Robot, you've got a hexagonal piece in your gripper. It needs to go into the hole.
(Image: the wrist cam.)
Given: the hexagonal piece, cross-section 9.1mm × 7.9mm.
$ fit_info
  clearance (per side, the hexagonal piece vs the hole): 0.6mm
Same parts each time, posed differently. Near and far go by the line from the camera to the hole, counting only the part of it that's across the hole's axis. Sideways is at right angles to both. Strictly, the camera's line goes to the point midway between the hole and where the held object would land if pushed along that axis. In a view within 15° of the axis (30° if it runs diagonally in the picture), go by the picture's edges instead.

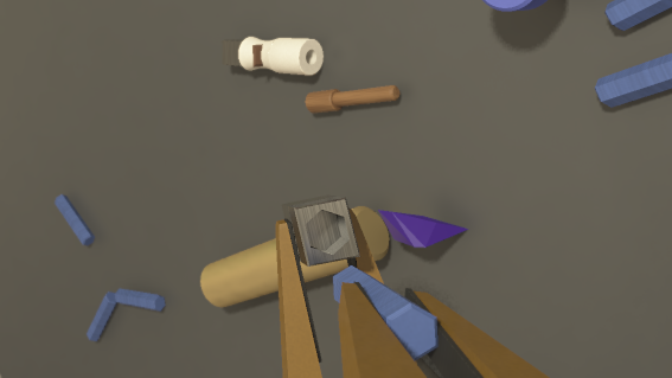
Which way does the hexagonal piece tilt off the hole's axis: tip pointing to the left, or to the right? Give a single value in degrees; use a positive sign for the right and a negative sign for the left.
-1.4
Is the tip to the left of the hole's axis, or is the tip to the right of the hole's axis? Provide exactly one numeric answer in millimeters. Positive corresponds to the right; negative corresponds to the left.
1.8
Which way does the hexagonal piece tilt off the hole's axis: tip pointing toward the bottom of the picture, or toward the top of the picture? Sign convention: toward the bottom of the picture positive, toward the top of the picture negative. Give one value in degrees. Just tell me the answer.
-2.4
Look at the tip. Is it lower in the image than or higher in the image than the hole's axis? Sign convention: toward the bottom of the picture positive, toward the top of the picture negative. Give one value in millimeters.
10.2
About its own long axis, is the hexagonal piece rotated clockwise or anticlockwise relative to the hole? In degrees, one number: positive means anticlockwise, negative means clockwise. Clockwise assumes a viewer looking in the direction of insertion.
-10.5

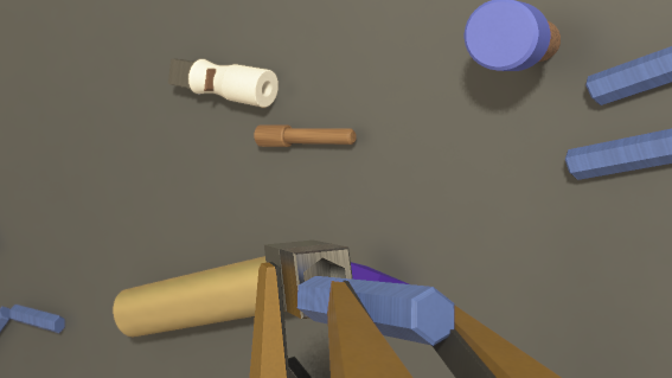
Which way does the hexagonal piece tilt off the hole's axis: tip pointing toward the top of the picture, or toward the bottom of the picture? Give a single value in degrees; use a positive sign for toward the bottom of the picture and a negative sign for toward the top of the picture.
6.6
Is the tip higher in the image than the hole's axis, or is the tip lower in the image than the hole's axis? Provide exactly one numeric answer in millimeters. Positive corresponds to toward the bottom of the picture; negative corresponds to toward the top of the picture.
3.9
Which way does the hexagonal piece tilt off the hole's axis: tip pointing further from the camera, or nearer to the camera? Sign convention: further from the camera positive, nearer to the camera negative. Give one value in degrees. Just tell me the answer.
-7.5
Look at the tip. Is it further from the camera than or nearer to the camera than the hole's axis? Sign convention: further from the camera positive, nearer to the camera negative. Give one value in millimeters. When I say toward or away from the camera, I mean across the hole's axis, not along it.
-2.4
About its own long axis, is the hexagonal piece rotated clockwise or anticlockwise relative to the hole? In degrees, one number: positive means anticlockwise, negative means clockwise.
-11.5

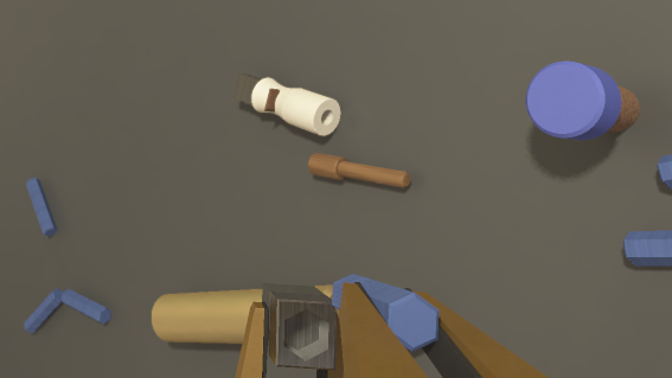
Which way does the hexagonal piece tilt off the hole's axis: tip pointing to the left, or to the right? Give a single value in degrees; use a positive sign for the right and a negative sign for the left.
-0.5
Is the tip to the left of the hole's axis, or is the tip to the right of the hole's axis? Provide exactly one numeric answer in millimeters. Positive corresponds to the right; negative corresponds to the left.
9.4
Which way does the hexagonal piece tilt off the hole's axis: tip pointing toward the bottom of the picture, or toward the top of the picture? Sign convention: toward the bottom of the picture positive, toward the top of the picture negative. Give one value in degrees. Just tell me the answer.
3.0
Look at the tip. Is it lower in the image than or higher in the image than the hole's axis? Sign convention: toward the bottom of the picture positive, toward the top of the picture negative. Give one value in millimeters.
-8.1
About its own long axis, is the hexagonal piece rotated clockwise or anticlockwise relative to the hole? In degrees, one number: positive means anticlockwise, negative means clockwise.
-3.6

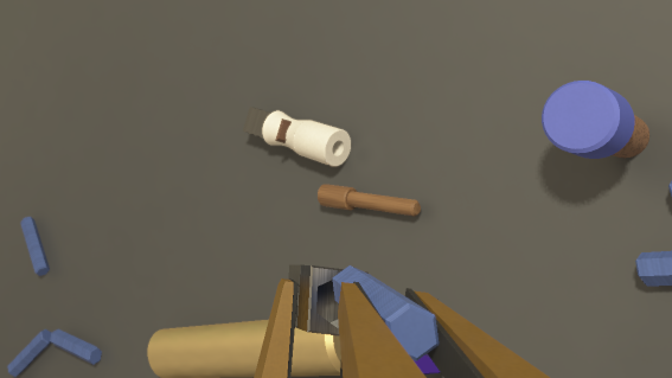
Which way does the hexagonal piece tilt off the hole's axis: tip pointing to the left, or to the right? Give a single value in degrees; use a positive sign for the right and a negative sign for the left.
2.4
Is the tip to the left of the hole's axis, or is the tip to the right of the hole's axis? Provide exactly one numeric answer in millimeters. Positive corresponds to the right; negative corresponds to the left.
2.5
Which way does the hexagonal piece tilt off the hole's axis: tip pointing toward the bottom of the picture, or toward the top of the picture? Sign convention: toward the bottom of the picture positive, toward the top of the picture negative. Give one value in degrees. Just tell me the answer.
-8.3
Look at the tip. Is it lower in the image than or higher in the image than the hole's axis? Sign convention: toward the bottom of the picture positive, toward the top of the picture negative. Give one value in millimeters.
-3.2
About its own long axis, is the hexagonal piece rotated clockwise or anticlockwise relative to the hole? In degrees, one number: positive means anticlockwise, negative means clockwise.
12.2

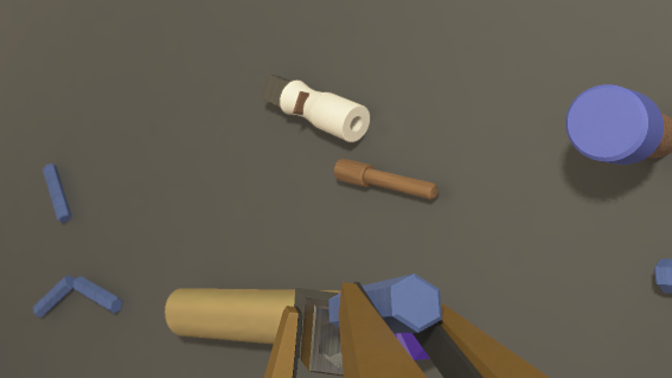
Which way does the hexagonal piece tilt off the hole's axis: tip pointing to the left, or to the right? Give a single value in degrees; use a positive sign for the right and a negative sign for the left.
-3.1
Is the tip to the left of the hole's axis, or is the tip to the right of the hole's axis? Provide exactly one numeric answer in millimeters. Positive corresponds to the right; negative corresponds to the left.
0.8
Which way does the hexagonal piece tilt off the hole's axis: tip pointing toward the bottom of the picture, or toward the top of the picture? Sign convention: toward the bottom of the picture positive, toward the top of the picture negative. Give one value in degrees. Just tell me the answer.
12.6
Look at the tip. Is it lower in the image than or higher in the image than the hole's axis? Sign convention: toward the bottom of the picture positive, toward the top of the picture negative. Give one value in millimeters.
-6.8
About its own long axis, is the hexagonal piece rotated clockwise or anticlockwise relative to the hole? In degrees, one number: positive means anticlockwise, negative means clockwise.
3.3

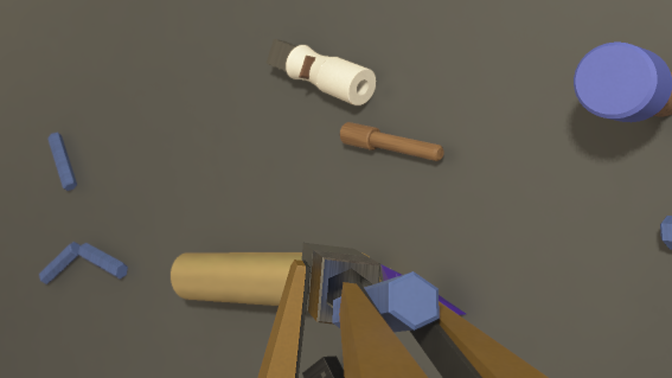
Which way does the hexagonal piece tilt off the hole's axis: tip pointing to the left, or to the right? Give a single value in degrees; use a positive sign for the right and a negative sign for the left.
-1.6
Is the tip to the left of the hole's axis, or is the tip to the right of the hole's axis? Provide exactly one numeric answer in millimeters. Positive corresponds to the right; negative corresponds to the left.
-0.4
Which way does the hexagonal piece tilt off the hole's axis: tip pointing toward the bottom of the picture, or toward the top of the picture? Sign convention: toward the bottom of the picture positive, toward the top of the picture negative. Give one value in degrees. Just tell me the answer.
15.5
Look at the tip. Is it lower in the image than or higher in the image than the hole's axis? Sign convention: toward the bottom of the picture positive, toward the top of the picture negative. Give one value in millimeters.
3.6
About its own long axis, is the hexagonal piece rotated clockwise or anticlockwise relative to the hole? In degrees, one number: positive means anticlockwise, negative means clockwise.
0.0
